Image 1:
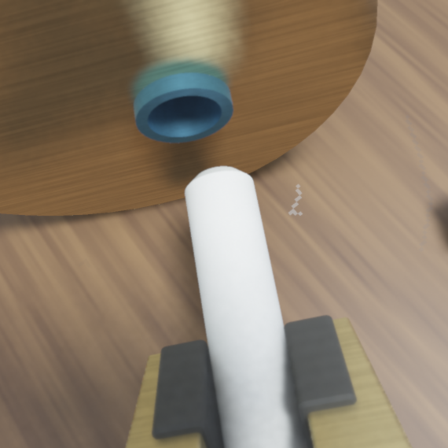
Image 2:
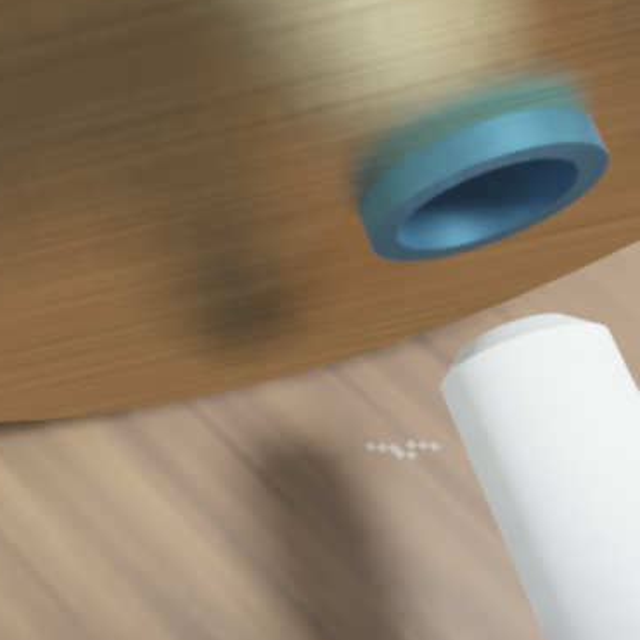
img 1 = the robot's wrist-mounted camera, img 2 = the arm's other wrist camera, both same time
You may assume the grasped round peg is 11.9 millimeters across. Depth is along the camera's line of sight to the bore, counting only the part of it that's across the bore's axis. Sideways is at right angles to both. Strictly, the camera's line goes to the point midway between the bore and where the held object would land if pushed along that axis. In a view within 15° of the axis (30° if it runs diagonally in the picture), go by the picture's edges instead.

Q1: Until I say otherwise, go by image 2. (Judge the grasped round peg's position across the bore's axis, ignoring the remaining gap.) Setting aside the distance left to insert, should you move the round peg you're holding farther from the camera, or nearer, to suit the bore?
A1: Nearer
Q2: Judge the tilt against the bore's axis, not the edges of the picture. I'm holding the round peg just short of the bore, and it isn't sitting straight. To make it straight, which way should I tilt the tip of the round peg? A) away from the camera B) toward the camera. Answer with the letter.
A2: B
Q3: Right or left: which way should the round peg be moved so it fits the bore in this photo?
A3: right
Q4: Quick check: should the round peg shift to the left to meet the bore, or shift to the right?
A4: It should shift to the right.
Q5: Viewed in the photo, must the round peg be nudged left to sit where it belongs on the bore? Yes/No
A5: No
